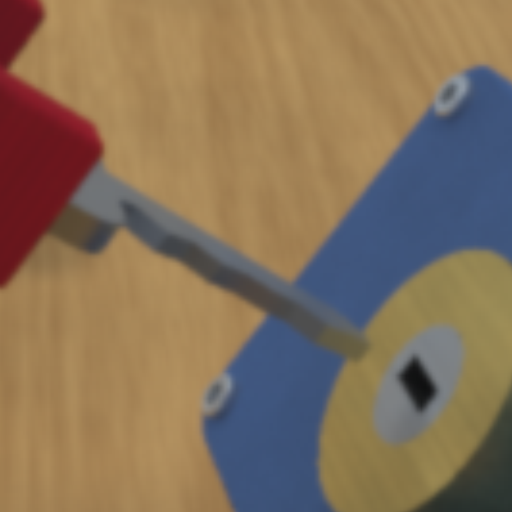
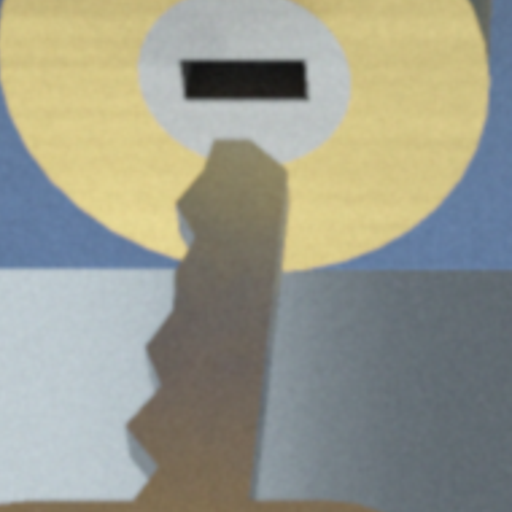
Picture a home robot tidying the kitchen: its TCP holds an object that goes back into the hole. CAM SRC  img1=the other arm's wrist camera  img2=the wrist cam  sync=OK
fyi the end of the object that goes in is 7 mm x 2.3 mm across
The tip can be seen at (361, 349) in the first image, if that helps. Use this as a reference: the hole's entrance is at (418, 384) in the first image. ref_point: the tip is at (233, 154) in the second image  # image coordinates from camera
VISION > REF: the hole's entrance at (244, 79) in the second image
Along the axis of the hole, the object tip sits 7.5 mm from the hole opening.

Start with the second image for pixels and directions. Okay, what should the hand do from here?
It's lined up and straight, so slide it straight in.

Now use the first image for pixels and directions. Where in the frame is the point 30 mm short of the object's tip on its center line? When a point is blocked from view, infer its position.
(112, 201)

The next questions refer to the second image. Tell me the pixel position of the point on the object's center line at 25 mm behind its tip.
(193, 438)

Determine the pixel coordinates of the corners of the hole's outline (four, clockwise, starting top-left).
(179, 58), (306, 58), (309, 100), (184, 100)

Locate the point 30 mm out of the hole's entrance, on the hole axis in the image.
(199, 406)

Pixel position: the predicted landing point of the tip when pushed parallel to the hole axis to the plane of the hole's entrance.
(243, 80)

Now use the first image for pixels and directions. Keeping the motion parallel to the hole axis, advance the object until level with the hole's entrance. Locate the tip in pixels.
(418, 383)

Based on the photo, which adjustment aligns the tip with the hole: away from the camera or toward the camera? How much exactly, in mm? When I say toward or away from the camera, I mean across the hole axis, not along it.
Away, 0.1 mm

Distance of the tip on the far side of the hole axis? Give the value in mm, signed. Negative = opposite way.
-0.1
